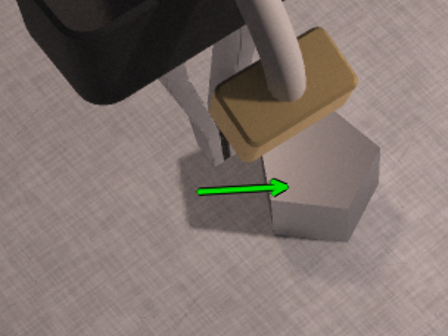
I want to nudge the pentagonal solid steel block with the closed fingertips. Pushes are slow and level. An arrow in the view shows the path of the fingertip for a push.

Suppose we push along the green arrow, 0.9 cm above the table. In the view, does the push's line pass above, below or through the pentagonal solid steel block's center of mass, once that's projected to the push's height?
Through it

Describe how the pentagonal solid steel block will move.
It slides along with almost no turn.
